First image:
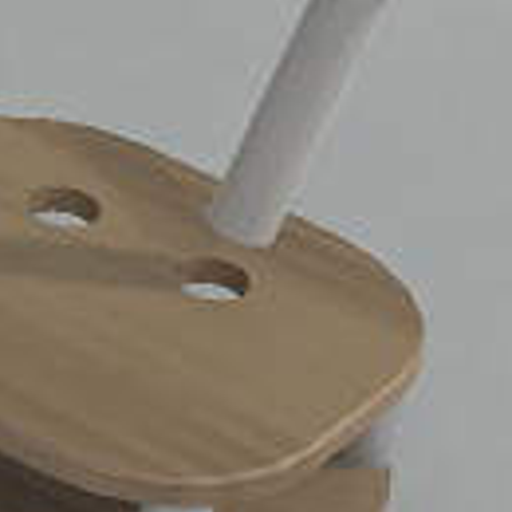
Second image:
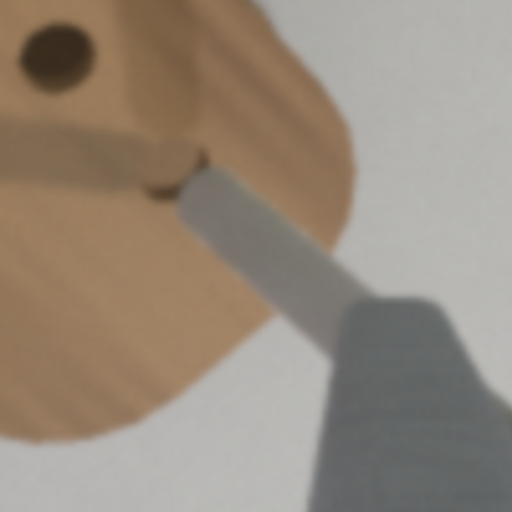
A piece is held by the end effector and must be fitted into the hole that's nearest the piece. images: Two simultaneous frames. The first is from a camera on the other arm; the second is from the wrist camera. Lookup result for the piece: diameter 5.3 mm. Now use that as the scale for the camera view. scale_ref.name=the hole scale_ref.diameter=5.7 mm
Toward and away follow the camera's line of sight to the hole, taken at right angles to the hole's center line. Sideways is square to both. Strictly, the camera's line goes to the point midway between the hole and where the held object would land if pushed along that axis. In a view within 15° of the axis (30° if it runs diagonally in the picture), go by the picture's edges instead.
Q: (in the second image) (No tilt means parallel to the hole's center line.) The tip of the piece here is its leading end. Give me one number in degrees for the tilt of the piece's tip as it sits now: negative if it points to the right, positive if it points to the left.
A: +13°
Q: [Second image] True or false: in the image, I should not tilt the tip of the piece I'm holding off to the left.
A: True
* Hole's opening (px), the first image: (212, 278)
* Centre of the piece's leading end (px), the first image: (239, 226)
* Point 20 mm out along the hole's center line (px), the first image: (258, 45)
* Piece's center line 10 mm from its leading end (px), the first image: (294, 113)
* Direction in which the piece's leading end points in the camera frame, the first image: [-0.32, 0.79, 0.53]
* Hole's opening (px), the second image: (173, 170)
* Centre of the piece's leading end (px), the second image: (207, 198)
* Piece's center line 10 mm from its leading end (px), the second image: (286, 268)
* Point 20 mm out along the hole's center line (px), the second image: (260, 327)
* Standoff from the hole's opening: 4.5 mm
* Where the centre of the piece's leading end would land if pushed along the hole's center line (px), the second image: (189, 167)
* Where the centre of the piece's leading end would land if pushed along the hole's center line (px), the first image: (229, 277)
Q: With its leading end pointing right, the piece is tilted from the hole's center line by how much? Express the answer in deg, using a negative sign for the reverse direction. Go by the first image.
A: -13
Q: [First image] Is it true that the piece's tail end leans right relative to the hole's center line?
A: Yes
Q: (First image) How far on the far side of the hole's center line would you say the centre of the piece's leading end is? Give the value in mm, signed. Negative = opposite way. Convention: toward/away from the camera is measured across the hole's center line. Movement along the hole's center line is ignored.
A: 0.5
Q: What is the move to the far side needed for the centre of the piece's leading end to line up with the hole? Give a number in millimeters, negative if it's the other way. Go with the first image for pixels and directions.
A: -0.5
